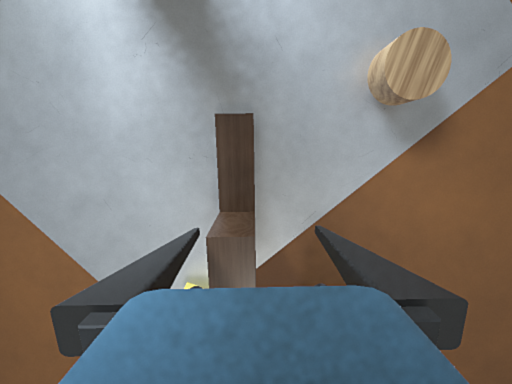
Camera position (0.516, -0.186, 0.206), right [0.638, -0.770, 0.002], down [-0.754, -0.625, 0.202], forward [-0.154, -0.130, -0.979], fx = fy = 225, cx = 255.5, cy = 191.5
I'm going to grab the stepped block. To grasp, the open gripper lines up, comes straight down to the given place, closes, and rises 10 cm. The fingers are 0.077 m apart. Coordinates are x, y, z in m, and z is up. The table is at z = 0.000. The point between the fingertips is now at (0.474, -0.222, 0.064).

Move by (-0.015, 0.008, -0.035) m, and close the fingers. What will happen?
It's held firmly, and lifts cleanly.
